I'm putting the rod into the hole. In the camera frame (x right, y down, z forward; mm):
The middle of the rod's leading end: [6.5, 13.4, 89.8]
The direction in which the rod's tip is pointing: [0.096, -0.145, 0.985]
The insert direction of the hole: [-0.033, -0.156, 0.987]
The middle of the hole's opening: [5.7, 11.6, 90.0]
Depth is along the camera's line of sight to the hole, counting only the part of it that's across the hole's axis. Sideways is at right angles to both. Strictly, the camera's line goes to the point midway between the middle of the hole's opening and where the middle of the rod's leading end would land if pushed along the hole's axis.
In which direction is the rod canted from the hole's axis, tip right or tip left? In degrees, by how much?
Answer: right, 7°
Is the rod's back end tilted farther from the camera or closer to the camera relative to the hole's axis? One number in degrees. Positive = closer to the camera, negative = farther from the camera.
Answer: +3
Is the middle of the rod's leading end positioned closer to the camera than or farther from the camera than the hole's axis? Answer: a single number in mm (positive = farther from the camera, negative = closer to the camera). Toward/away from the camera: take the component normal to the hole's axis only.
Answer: +1.9
